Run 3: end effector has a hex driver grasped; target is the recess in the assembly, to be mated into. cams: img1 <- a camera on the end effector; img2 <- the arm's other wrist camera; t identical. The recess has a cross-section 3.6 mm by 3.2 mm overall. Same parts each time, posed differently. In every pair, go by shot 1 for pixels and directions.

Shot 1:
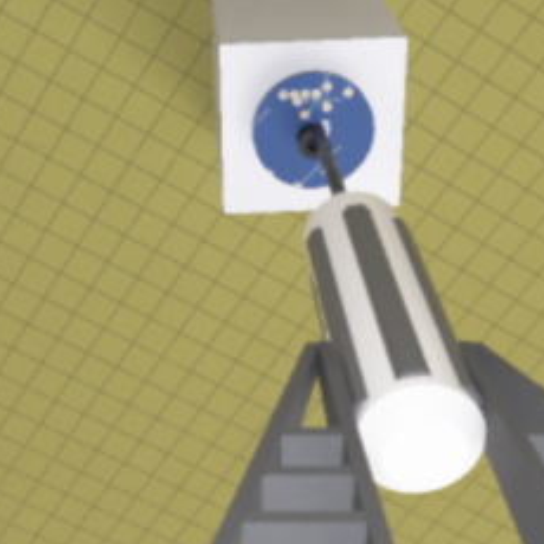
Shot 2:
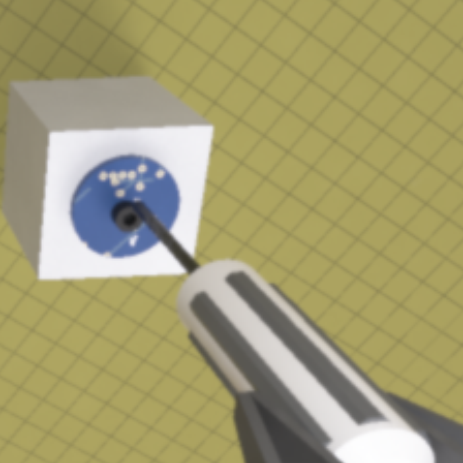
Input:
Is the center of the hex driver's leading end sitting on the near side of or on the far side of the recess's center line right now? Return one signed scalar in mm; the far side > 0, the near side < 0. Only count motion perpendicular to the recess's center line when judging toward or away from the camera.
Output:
-4.8
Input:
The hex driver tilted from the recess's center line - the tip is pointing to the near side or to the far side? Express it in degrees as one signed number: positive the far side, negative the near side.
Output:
0
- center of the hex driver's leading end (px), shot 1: [317, 127]
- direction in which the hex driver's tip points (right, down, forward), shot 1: [-0.03, -0.45, 0.89]

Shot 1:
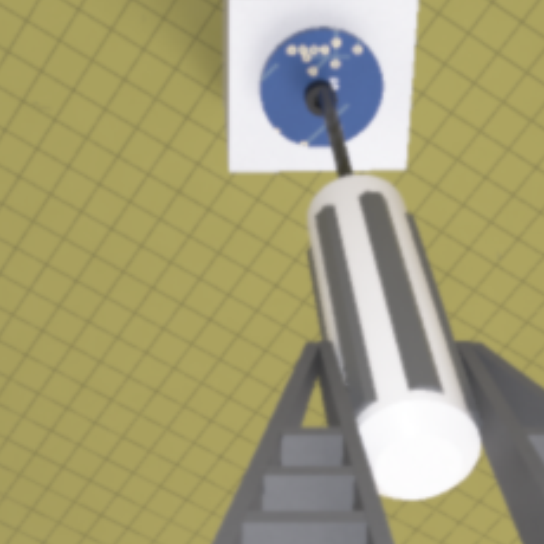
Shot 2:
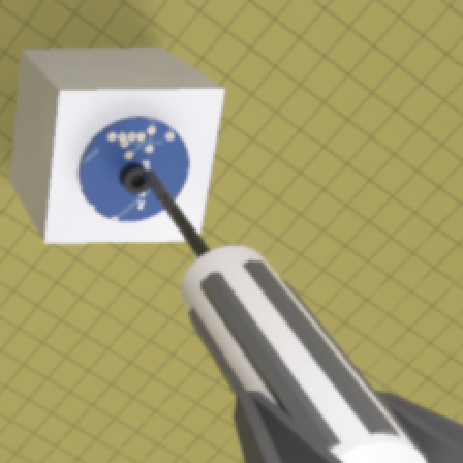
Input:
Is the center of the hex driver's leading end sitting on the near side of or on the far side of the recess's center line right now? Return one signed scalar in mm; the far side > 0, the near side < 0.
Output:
-3.7
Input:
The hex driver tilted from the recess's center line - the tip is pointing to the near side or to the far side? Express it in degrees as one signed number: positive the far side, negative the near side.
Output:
-6
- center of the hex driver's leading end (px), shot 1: [325, 92]
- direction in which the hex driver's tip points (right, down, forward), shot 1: [-0.01, -0.53, 0.85]
